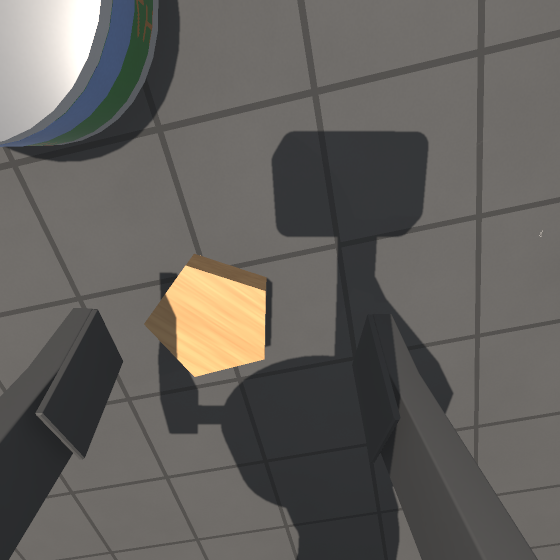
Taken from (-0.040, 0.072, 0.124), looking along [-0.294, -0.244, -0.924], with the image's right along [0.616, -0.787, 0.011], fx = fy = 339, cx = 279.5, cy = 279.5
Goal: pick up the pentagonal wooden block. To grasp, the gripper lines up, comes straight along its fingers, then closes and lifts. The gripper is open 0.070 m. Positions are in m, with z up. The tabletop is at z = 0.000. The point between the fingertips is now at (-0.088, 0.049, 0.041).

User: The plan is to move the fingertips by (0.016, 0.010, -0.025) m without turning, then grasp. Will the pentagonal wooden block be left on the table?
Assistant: Yes

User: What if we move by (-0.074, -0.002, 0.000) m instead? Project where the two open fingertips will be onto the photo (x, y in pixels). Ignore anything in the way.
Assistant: (18, 484) and (220, 486)

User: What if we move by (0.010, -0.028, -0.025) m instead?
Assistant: (226, 321) and (418, 325)
